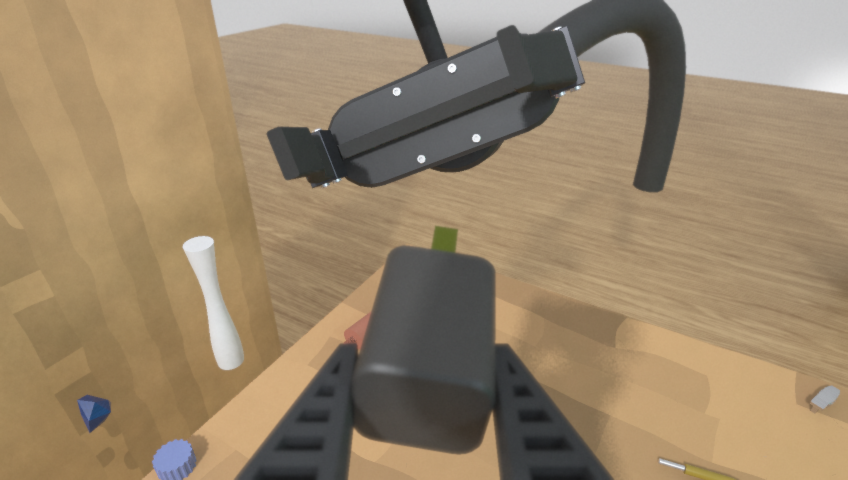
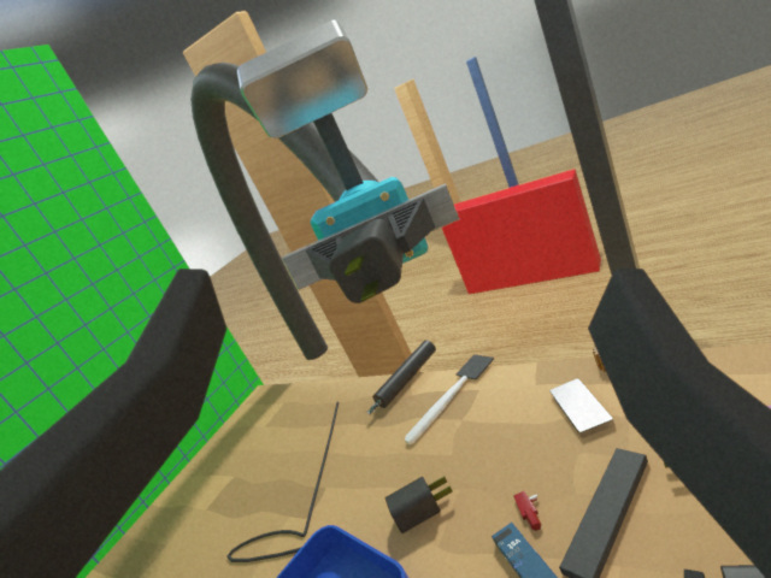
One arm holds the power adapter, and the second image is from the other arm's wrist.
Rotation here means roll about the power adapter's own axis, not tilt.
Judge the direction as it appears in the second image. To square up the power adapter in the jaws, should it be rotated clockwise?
Yes
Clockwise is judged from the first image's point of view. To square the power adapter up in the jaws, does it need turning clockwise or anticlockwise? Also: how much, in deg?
6° anticlockwise
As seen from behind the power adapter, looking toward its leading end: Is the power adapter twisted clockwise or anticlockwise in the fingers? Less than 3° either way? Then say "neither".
Clockwise
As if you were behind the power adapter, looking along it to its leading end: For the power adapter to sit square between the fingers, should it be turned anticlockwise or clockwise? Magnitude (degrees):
6° anticlockwise
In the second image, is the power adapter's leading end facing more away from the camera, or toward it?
Toward
